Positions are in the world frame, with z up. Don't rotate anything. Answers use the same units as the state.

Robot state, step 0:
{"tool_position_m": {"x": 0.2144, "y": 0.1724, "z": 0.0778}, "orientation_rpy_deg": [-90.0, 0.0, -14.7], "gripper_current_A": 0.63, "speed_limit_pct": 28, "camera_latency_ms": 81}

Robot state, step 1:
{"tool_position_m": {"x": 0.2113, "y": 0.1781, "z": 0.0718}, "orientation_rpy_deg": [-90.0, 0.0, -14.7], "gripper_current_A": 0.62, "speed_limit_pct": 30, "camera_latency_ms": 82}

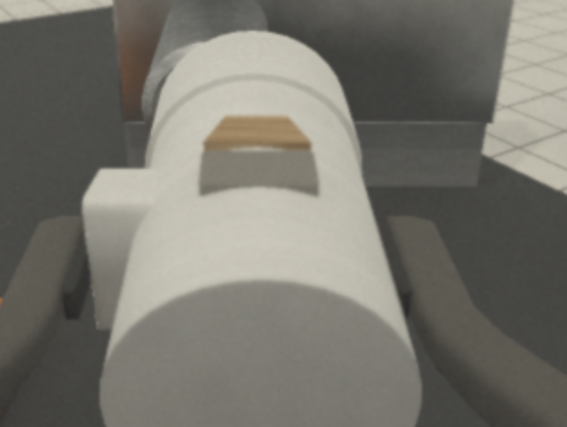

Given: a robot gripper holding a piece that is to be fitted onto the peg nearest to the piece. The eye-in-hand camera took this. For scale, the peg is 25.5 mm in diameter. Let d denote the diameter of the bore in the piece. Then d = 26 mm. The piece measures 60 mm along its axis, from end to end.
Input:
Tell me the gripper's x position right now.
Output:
0.2113
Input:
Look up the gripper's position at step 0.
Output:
{"x": 0.2144, "y": 0.1724, "z": 0.0778}
